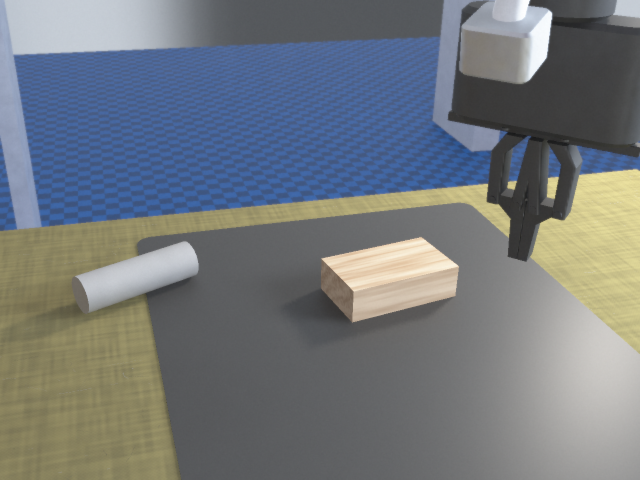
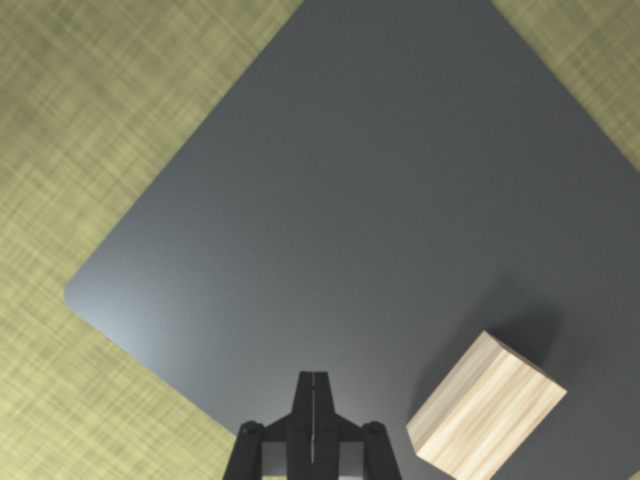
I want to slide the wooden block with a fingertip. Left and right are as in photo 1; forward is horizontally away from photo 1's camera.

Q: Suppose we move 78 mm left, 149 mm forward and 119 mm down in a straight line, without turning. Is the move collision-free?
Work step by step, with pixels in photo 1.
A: Path of the gripper's tip: (519, 255) to (371, 291)
Height above the table: 114 mm to -6 mm
After 146 mm, a finger hits the wooden block at (402, 277).
Answer: No.
